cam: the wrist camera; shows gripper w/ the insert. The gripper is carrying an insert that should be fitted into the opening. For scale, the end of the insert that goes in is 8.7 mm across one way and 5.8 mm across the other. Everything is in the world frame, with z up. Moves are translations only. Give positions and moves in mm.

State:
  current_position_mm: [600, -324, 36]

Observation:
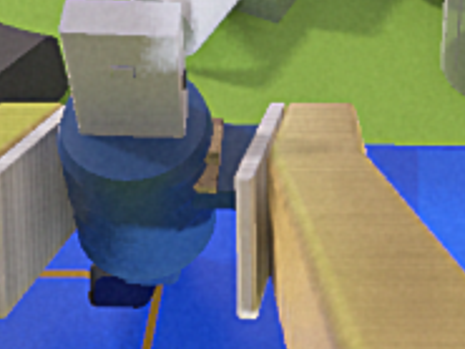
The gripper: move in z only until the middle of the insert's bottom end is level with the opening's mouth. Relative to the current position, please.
[0, 0, -2]
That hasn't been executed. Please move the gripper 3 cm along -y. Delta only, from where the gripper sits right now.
[0, -30, 0]
